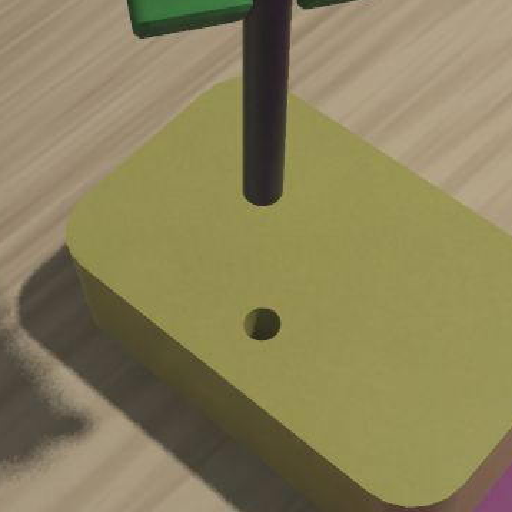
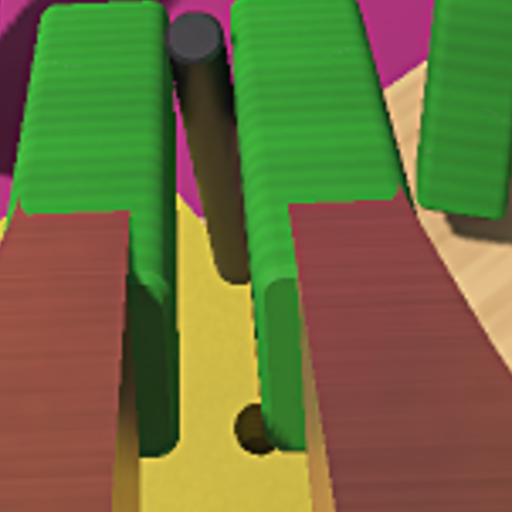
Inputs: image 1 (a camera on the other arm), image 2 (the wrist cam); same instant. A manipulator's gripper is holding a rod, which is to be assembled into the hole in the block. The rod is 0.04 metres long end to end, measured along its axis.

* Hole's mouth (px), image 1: (262, 324)
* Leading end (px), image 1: (262, 191)
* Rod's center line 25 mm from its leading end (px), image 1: (266, 25)
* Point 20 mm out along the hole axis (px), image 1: (253, 241)
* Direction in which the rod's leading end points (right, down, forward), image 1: [-0.03, 0.54, 0.84]
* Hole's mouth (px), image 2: (259, 428)
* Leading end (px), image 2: (239, 262)
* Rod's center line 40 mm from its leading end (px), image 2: (194, 37)
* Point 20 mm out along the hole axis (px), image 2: (257, 351)
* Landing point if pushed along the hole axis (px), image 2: (244, 400)
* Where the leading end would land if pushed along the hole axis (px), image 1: (275, 339)
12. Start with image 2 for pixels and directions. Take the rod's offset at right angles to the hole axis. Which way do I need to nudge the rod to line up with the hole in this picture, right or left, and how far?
Right, 1.4 mm
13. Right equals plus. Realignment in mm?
1.4 mm
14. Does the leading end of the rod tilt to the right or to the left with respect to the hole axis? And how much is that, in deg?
Right, 4 degrees
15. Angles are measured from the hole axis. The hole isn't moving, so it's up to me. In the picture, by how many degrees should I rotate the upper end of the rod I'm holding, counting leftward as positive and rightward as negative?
-4°
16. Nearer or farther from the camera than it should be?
farther
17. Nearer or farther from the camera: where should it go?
nearer
